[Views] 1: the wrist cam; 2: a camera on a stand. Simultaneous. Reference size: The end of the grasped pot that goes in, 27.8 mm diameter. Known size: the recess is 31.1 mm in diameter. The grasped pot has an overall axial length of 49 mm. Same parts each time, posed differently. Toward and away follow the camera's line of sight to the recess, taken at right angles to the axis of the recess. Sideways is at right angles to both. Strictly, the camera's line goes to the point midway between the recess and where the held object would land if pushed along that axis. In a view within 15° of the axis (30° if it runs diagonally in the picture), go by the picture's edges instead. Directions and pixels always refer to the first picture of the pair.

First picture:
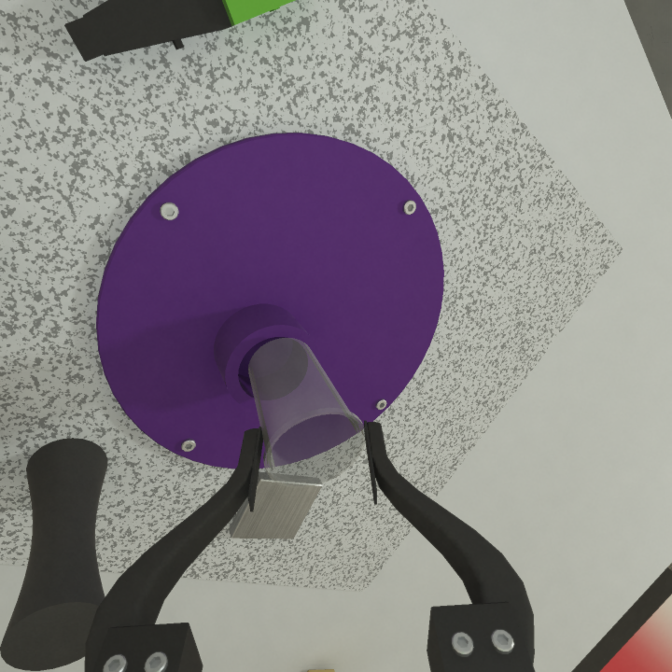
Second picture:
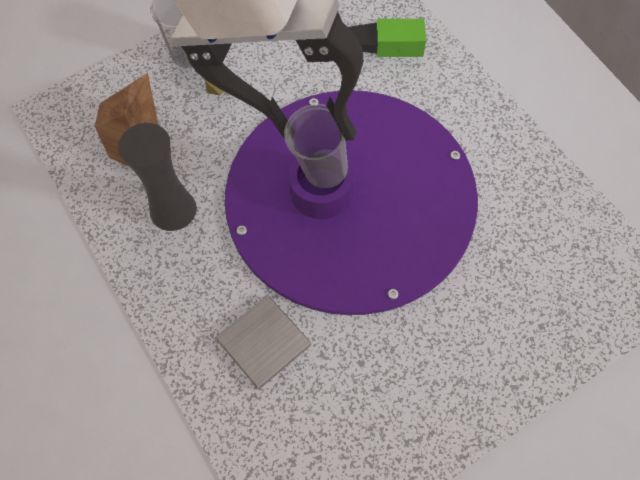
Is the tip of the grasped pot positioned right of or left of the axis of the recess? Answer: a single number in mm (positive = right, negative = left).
4
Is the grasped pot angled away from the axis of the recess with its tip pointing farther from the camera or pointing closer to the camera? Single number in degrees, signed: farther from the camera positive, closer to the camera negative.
-5
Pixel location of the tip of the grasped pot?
(281, 365)
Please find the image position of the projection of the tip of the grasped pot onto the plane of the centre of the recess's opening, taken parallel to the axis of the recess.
(278, 361)
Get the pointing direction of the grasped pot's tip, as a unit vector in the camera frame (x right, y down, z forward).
[-0.34, -0.56, 0.76]

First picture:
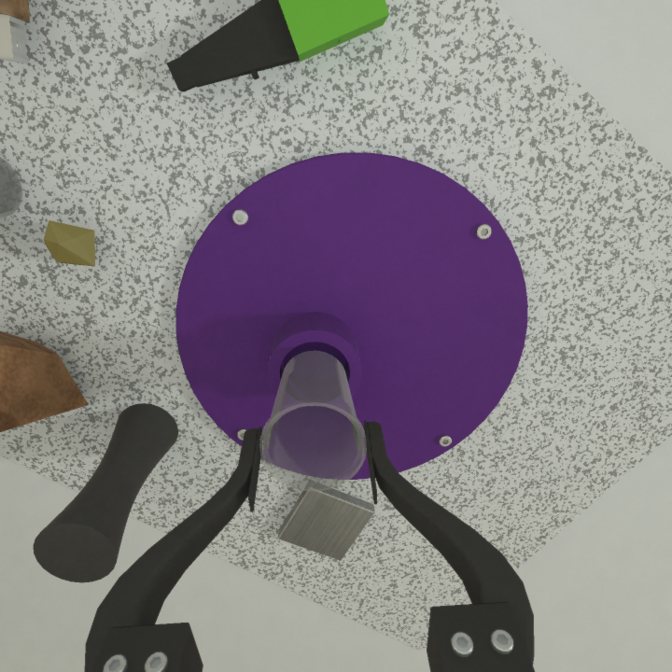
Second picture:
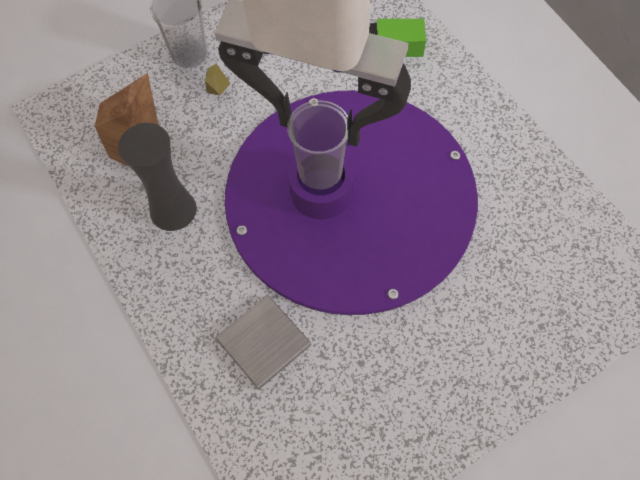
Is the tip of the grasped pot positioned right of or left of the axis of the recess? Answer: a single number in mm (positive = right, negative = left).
0
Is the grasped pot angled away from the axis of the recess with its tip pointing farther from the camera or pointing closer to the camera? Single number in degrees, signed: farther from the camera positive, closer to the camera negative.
0
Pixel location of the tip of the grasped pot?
(314, 379)
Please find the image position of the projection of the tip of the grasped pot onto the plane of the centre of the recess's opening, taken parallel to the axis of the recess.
(314, 374)
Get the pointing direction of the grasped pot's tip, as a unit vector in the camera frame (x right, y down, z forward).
[-0.04, -0.39, 0.92]

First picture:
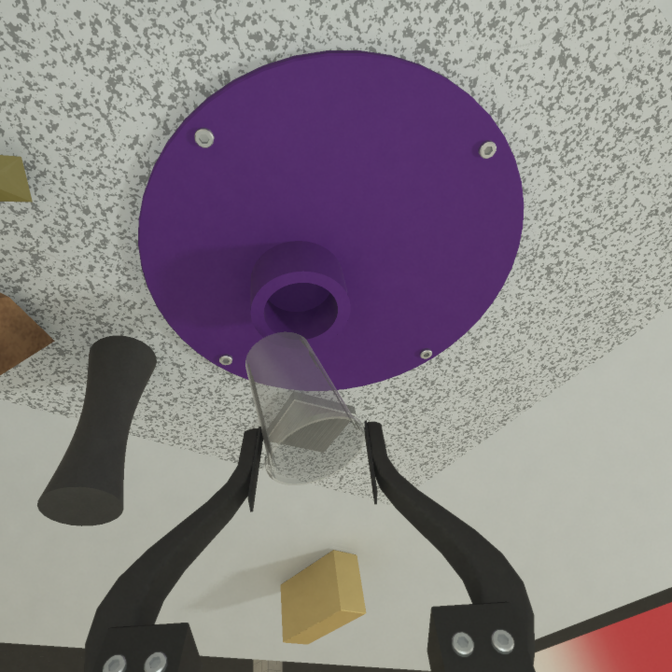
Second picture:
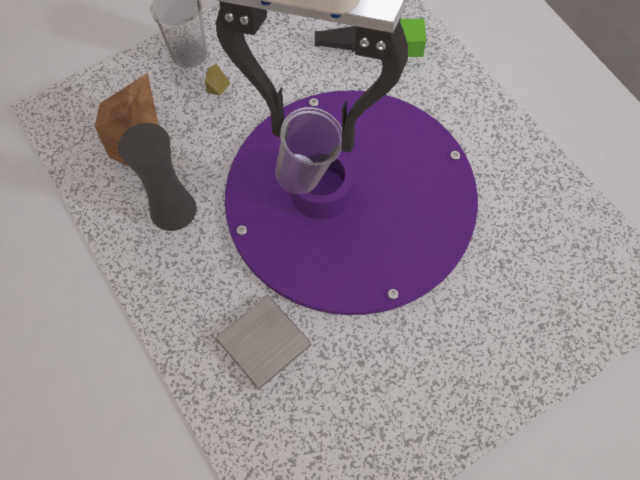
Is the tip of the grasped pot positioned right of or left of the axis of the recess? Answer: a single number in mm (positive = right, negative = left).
-11
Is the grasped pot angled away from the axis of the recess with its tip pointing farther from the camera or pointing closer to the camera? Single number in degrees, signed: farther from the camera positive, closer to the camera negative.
0
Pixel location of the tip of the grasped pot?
(278, 358)
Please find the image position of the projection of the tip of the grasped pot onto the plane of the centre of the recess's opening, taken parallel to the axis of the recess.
(277, 335)
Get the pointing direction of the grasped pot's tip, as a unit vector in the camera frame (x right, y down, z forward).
[-0.36, -0.63, 0.69]
